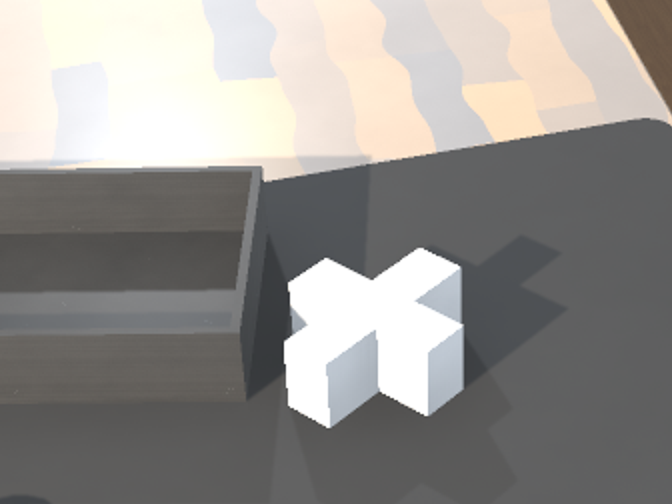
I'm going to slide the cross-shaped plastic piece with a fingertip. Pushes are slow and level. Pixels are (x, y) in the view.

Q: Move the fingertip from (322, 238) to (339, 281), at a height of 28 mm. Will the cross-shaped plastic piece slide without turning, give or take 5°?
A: No
